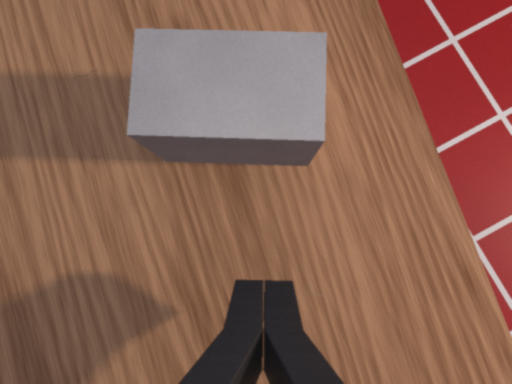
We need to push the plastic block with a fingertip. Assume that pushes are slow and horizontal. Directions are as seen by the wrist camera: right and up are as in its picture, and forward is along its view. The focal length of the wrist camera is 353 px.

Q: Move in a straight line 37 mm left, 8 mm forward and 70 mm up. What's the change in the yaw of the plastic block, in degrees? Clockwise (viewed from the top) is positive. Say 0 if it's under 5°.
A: 36

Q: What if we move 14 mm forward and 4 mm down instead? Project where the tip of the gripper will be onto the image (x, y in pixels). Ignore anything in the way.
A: (262, 302)

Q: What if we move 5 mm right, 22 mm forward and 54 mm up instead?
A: (276, 146)

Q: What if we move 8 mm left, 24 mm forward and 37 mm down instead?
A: (243, 377)
